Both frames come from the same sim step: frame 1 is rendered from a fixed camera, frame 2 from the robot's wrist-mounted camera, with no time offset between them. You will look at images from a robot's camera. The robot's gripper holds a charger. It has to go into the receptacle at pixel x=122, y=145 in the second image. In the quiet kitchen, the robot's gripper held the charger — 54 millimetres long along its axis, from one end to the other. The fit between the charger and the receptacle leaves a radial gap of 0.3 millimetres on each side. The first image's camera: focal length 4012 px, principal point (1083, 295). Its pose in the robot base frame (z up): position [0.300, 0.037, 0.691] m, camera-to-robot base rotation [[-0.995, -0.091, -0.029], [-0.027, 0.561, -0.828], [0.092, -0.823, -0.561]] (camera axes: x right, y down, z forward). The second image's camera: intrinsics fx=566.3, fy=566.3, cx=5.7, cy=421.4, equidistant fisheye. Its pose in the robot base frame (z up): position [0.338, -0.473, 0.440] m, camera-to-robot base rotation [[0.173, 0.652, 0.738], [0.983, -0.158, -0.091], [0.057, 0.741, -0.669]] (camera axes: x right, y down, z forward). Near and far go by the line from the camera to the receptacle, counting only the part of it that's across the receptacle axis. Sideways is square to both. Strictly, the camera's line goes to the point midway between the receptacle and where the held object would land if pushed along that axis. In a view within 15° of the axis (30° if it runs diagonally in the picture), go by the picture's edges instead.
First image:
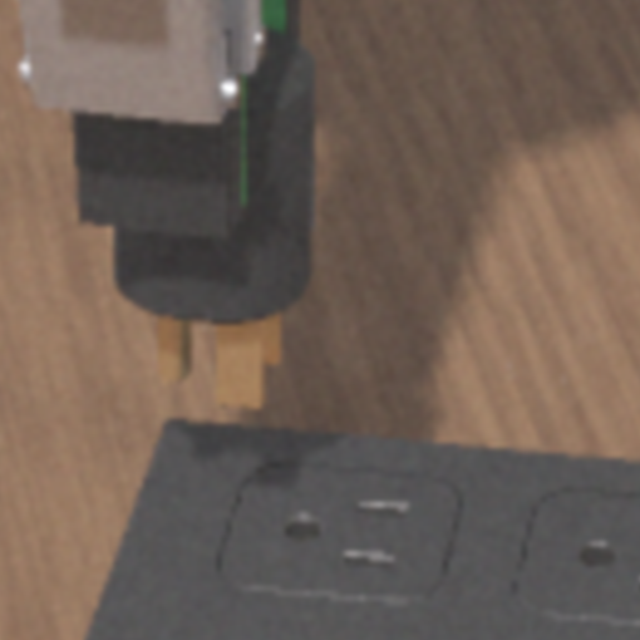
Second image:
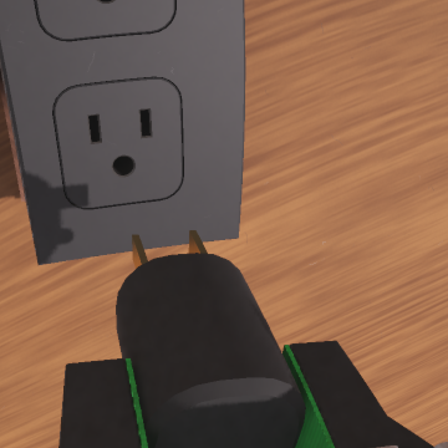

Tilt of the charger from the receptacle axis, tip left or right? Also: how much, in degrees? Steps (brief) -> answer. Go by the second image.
Tip at (163, 263)
50 mm back along its center line: (221, 433)
If it were straight, that would be at (241, 433)
The difference has a component of 18.2 px left
At about 6.1 px/mm, that's 18.2 / 6.1 = 3.0 mm
Its back end leans asin(3.0 / 50) = 3° that way, so its tip points right
Answer: Right, 3°

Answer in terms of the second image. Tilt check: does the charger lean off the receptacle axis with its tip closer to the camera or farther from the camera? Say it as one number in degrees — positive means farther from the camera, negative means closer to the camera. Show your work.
Tip at (163, 263)
50 mm back along its center line: (221, 433)
If it were straight, that would be at (241, 433)
The difference has a component of 7.5 px closer to the camera
At about 3.6 px/mm, that's 7.5 / 3.6 = 2.1 mm
Its back end leans asin(2.1 / 50) = 2° that way, so its tip points farther from the camera
Answer: +2

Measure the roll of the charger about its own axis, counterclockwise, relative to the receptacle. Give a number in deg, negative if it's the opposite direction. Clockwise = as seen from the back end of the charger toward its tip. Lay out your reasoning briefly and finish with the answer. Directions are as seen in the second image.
Across its tip, its midline runs from (132, 266) to (194, 261)
Matched to the receptacle, that would run from (132, 266) to (194, 260)
So it's rolled about 1° clockwise
Answer: -1

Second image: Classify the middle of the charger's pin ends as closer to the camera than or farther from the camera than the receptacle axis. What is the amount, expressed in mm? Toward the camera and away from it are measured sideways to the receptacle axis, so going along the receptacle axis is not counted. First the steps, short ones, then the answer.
The second image: tip at (163, 263), receptacle at (122, 145)
The first image: tip at (214, 379), receptacle at (341, 531)
Let g be the gap along the axis, d the offset away from the second image's camera, and s the offset to the right in the second image
s ≈ -5.5 mm
In the second image it looks 27.1 mm out along the axis: 0.41 g + 0.91 d + 0.04 s = 27.1
In the first image it looks 22.9 mm out along the axis: 0.79 g - 0.14 d - 0.6 s = 22.9
Solving: g = 27.9 mm, d = 17.5 mm
Answer: Farther, 17.5 mm
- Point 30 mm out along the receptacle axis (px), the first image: (339, 371)
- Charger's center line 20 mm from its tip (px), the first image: (214, 263)
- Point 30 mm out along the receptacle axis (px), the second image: (155, 196)
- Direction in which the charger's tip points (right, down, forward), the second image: [0.02, -0.74, 0.67]
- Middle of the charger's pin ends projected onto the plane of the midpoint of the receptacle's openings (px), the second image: (134, 207)
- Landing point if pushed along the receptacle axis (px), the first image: (219, 529)

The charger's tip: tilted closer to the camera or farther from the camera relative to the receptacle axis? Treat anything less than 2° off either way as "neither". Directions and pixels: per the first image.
Closer
